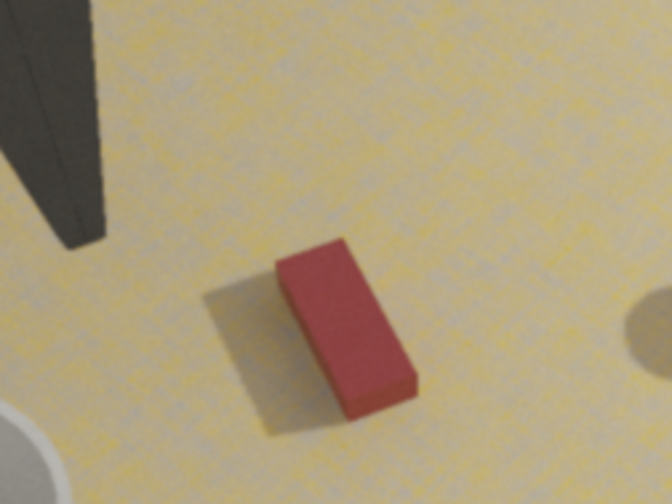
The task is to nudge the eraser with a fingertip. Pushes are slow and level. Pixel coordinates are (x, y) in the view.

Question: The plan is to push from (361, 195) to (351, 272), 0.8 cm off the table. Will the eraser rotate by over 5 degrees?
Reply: Yes
